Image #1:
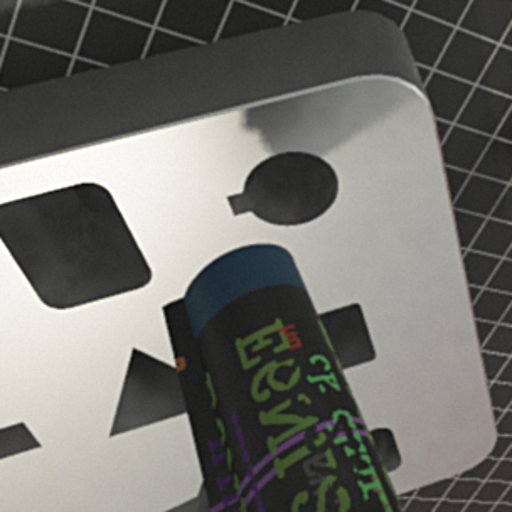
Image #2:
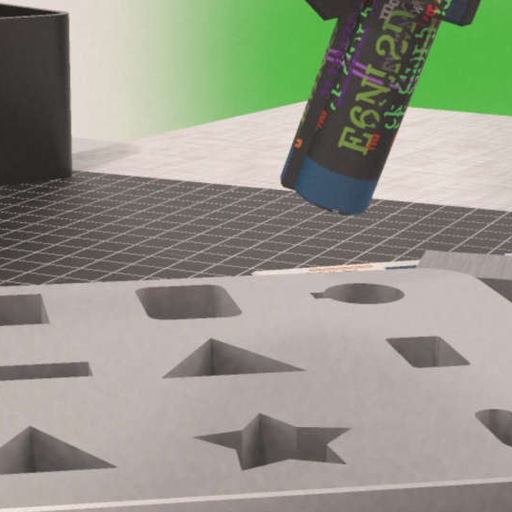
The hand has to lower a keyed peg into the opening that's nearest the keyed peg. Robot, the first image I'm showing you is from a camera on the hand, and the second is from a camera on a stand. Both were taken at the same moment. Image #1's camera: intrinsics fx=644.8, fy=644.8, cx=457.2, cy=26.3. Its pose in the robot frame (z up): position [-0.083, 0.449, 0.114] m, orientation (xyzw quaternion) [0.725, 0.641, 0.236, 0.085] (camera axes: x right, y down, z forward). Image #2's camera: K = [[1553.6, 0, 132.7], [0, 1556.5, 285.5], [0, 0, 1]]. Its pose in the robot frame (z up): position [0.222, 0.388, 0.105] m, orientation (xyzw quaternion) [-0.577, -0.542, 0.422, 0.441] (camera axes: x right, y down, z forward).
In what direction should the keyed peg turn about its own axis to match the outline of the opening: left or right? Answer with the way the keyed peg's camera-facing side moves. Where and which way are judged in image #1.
Left
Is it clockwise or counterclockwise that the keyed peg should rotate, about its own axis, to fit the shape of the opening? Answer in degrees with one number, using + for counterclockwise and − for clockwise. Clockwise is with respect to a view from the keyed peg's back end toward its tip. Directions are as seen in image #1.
9
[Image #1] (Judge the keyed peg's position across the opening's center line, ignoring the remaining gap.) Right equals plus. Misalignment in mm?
-6.1 mm
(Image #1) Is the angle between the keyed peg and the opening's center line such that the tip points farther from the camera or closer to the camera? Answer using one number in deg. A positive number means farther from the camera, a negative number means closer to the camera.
-7
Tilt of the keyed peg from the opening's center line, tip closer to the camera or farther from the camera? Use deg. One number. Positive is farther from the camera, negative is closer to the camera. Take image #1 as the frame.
-7
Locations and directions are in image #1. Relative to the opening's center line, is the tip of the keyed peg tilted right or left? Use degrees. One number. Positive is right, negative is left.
-19
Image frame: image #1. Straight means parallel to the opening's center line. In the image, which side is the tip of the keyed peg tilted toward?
Left
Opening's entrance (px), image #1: (291, 189)
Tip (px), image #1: (239, 279)
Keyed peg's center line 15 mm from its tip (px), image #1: (280, 394)
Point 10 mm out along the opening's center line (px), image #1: (292, 240)
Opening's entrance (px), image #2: (363, 293)
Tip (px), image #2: (328, 199)
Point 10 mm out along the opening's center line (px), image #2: (365, 234)
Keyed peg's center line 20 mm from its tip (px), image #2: (371, 85)
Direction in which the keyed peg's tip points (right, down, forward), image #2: [-0.29, 0.87, 0.41]
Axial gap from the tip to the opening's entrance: 15.7 mm
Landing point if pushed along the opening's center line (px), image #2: (326, 292)
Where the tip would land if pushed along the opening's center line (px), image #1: (246, 192)
